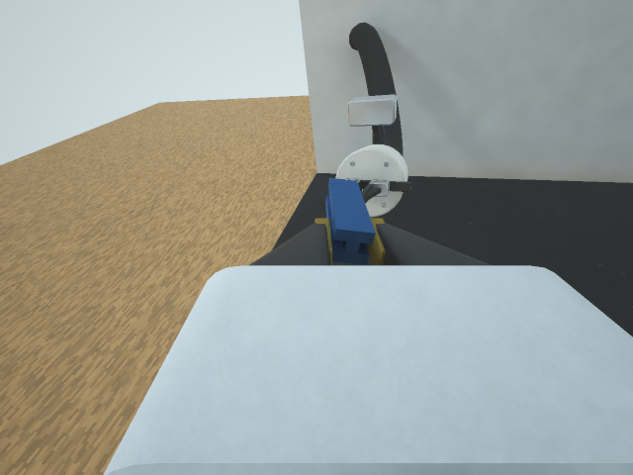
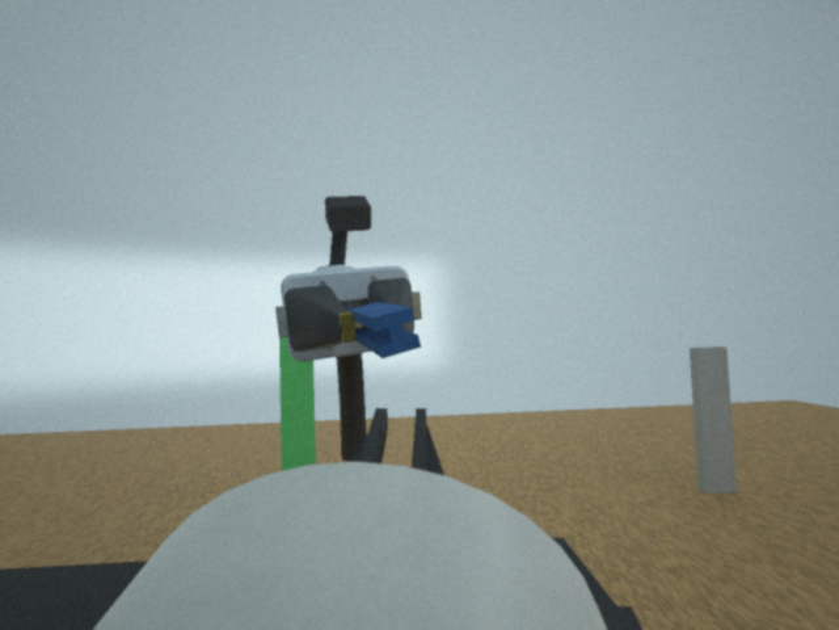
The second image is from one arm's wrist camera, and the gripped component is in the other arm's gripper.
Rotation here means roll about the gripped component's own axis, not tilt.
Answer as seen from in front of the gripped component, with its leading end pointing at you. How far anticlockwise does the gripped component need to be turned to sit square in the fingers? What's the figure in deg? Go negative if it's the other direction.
-8
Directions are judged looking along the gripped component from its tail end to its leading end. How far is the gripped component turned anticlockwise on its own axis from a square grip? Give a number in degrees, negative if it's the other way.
-8
